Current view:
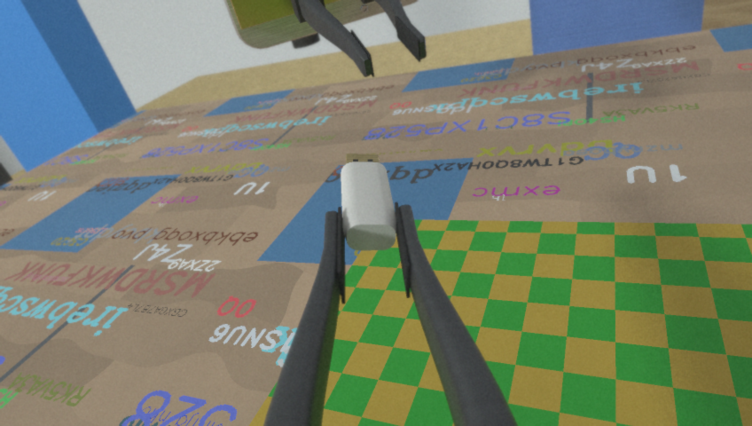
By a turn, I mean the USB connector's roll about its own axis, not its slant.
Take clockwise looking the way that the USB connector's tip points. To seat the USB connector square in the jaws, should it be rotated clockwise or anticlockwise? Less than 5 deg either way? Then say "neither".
Anticlockwise

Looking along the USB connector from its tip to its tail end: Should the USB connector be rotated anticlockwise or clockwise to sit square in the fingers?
Clockwise

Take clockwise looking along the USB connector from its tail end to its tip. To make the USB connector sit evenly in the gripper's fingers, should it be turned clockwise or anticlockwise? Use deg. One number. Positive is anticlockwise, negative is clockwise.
7
